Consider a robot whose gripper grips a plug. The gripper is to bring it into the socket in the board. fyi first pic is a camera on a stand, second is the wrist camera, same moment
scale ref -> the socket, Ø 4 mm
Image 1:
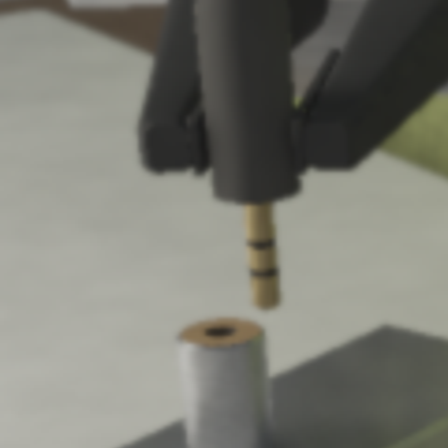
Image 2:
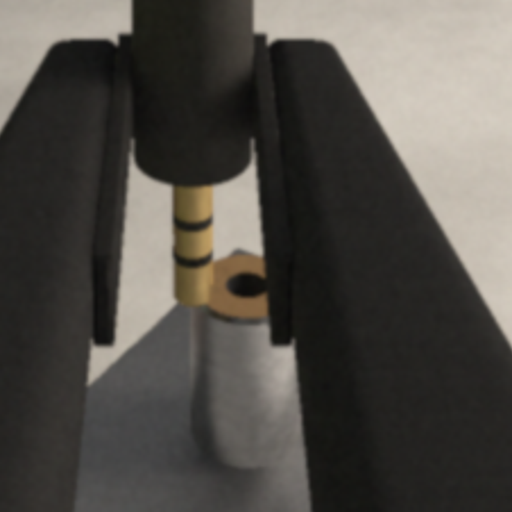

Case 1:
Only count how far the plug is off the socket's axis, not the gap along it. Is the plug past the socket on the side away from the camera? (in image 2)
No

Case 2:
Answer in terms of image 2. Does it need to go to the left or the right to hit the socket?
right

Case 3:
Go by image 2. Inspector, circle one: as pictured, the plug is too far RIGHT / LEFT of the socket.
Left

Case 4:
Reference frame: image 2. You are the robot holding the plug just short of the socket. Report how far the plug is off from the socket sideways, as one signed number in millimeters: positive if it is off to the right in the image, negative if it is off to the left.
-5 mm
